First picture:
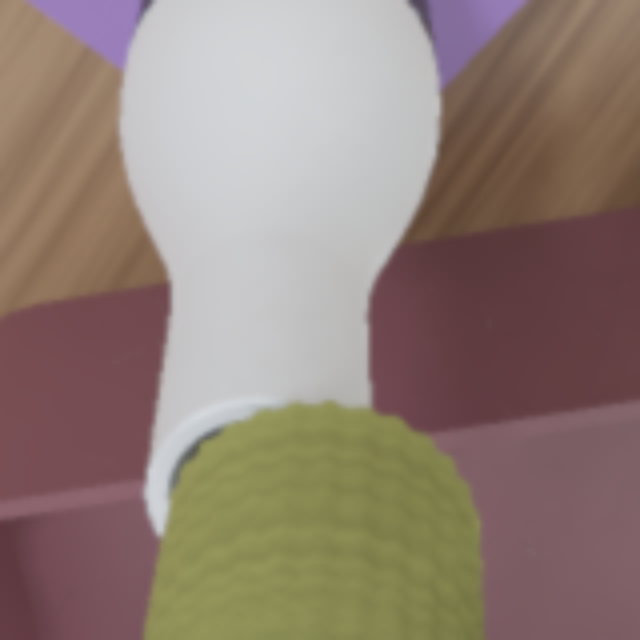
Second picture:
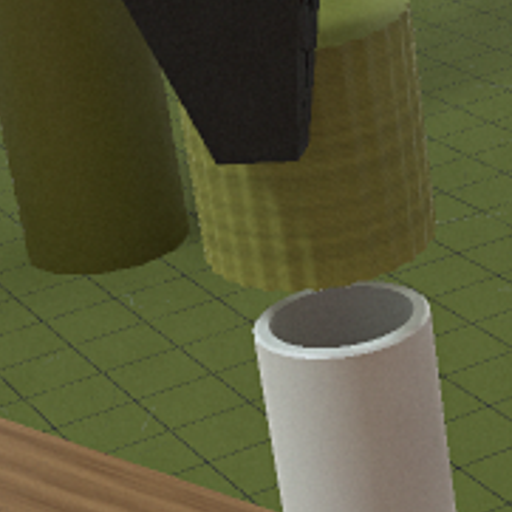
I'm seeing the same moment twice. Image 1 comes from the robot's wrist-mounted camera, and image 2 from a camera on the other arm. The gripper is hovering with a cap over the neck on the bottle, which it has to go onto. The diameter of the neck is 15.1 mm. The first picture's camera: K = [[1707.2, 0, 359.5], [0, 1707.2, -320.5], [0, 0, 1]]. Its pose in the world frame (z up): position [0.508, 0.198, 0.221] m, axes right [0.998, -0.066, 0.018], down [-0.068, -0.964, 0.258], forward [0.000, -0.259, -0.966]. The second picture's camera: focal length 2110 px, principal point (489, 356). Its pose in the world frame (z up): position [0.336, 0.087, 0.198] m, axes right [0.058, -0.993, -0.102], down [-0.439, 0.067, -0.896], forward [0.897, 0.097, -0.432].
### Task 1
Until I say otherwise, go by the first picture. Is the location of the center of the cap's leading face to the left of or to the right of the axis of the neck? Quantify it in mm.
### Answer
4.1 mm right
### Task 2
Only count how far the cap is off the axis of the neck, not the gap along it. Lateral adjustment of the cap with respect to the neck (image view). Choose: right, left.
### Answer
Left
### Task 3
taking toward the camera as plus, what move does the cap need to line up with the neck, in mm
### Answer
-2.0 mm
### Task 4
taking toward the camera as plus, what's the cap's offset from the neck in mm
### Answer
+2.0 mm
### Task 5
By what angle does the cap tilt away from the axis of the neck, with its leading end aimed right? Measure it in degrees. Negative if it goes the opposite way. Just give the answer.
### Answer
2.6
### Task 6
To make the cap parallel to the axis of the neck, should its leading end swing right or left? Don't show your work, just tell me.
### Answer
left
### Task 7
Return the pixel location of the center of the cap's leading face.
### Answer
(322, 533)
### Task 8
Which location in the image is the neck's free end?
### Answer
(259, 497)
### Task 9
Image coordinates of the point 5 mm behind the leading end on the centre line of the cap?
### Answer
(318, 595)
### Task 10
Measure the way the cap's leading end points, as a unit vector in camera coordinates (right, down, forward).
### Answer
[0.03, -0.27, 0.96]
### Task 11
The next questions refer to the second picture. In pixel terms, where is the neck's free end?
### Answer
(341, 316)
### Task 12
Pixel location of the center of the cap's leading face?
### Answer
(321, 238)
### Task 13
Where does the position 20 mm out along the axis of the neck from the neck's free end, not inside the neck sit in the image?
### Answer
(308, 92)
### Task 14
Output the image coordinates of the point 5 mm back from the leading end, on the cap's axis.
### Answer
(313, 185)
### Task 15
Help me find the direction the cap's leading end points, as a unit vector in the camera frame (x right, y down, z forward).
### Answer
[0.10, 0.88, 0.47]
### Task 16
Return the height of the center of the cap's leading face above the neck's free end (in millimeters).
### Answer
5.4
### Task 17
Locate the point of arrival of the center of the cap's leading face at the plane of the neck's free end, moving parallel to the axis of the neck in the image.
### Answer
(329, 296)
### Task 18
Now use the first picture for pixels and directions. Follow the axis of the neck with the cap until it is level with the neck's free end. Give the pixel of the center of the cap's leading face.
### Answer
(322, 473)
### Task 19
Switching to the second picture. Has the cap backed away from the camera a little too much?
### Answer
Yes
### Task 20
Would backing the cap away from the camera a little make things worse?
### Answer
Yes
